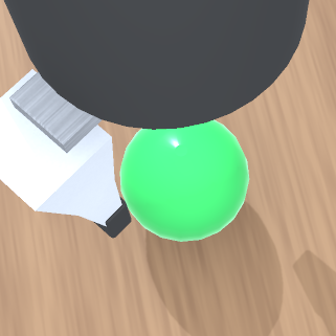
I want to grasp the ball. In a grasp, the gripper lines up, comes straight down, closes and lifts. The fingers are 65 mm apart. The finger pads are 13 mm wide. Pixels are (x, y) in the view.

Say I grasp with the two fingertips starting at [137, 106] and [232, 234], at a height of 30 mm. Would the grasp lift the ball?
Yes.
